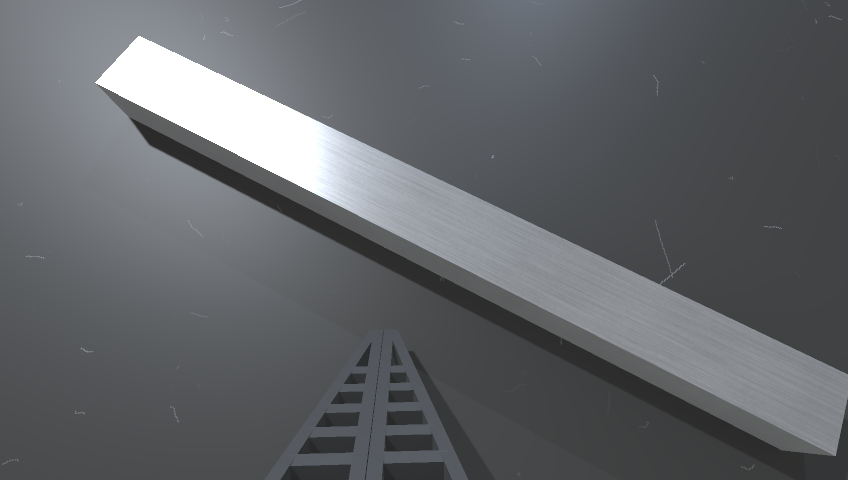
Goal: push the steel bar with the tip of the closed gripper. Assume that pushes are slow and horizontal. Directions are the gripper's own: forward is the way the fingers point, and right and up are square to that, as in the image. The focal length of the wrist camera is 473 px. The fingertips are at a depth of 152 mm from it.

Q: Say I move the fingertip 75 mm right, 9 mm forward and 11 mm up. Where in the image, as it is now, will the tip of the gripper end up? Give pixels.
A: (608, 289)

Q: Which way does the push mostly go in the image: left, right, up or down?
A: right

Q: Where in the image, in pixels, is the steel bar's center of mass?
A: (434, 226)

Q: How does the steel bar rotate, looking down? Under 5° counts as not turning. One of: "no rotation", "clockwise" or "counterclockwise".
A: counterclockwise
